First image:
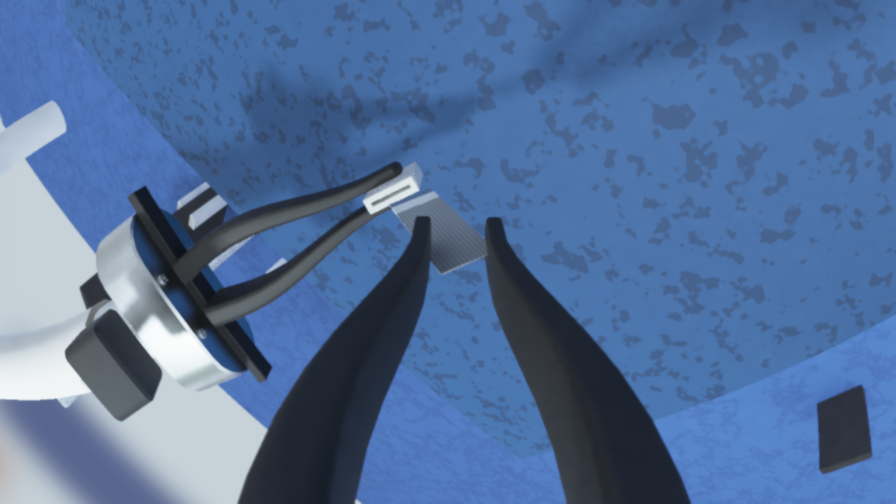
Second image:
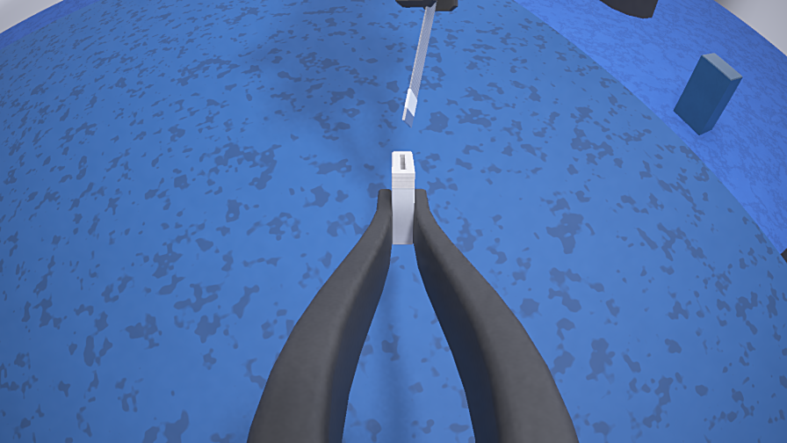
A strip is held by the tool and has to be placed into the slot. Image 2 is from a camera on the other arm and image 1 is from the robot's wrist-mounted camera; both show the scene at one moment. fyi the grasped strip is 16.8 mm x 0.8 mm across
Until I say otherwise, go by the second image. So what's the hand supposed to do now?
Swing the strip's back end 11° to the left and 19° toward the viewer, pivoting on its tip. Twist it 12° anticlockwise, as seen from its back end. Move the strip 1 mm to the left and 9 mm toward the viewer. Then guide it straight in.

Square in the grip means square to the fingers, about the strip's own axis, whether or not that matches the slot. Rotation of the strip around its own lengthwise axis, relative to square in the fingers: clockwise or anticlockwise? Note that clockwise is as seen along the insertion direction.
Anticlockwise
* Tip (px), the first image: (410, 196)
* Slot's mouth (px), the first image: (390, 195)
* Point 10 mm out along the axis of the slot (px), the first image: (387, 203)
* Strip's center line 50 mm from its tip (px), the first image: (460, 253)
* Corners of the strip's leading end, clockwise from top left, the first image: (389, 204), (430, 187), (430, 189), (389, 206)
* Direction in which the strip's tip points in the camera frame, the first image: [-0.36, -0.41, 0.84]
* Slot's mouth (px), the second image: (402, 160)
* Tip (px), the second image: (407, 124)
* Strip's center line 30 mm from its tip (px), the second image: (424, 38)
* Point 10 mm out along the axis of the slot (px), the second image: (402, 129)
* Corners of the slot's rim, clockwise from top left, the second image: (399, 153), (404, 153), (406, 169), (400, 169)
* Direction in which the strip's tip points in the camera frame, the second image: [-0.20, 0.98, 0.10]
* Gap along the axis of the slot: 10 mm
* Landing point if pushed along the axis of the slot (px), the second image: (406, 153)
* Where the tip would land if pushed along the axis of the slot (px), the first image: (412, 189)
